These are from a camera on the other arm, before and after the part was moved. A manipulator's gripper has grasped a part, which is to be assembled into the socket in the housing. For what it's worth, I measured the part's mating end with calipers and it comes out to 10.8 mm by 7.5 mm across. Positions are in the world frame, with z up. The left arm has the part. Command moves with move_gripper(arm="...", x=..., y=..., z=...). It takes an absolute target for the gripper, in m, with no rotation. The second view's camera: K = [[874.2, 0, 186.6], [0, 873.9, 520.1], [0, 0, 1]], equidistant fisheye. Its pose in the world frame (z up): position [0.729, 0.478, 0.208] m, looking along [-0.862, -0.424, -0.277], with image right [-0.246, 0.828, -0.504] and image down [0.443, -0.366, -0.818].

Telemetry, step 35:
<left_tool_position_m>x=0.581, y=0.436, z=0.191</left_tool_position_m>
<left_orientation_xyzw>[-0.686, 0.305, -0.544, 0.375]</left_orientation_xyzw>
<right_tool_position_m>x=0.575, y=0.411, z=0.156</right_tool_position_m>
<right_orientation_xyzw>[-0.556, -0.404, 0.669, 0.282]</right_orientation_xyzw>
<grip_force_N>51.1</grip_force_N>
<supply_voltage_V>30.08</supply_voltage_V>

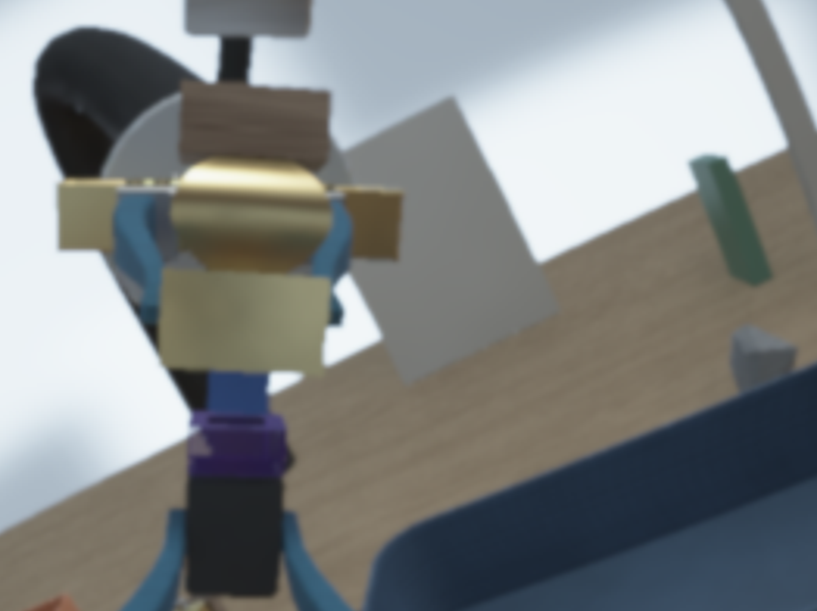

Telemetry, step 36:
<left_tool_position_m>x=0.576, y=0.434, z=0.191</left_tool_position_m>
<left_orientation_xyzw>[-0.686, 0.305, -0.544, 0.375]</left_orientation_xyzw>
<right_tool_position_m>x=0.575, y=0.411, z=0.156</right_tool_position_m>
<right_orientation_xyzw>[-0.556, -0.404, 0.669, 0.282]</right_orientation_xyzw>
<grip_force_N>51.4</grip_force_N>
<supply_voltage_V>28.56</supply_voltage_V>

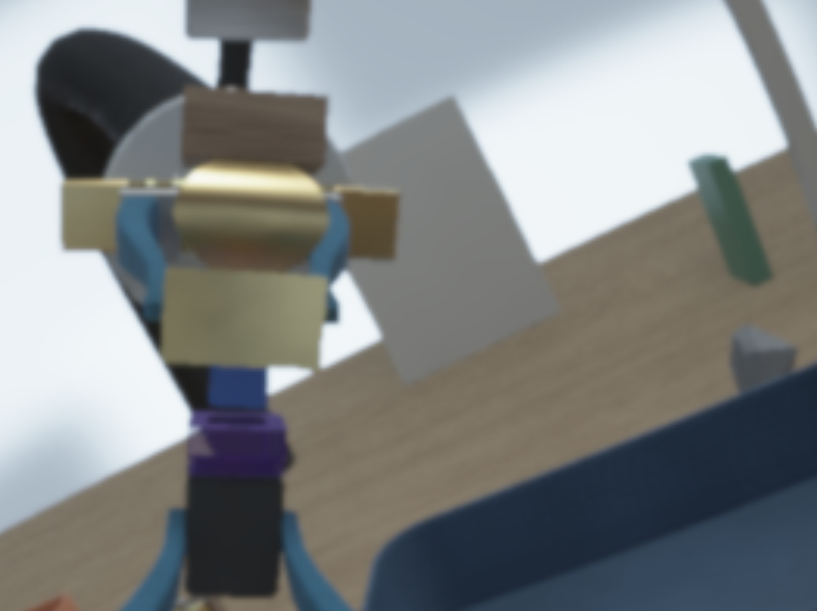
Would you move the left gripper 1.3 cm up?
move_gripper(arm="left", x=0.576, y=0.434, z=0.204)
